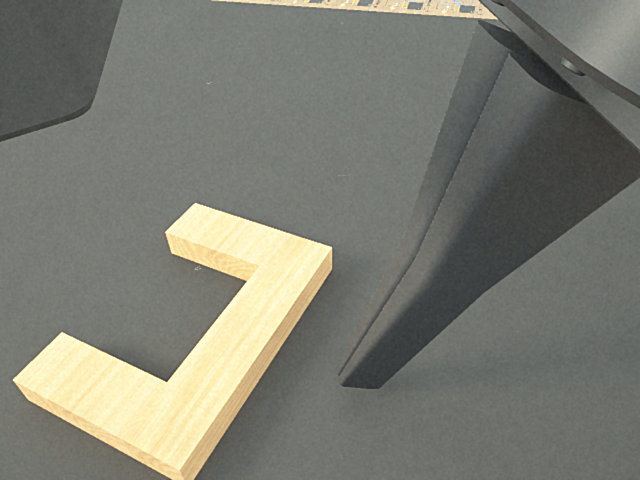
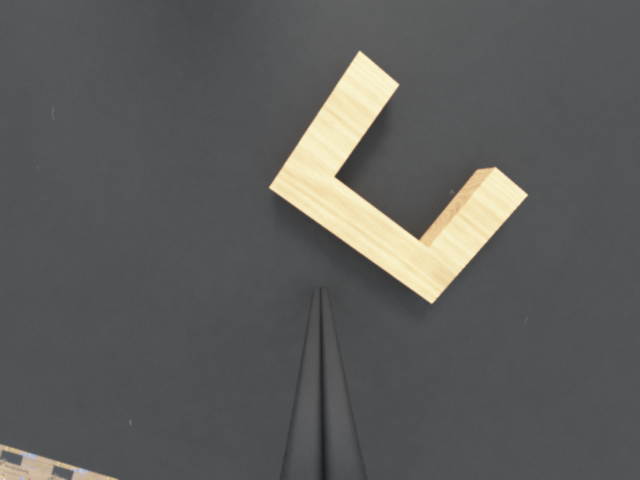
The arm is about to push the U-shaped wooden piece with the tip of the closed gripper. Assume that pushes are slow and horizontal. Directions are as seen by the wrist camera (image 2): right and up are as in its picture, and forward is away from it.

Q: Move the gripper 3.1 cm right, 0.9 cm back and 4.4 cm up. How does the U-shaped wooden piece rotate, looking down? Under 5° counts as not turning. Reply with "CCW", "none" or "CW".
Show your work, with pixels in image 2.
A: The push goes from (320, 294) to (379, 213).
In image 2, it goes mostly up.
The center of mass is at (386, 202).
The push's line passes through the center of mass.
Pushing up, through the center of mass, slides it with almost no turn.
Answer: none

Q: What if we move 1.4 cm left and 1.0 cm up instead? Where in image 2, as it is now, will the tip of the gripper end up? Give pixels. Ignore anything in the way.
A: (294, 276)
